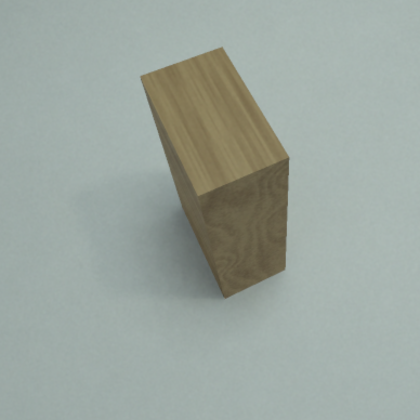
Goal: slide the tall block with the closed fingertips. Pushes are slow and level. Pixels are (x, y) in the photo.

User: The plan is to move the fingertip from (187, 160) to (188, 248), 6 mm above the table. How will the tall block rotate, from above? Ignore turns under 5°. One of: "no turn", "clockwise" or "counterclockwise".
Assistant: counterclockwise
